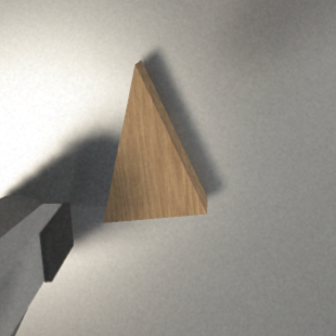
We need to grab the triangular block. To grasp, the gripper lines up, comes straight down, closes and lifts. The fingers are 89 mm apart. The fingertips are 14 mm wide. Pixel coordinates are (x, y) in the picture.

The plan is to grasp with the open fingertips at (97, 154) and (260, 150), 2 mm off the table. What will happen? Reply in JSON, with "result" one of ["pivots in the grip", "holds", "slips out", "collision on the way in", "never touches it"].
{"result": "holds"}
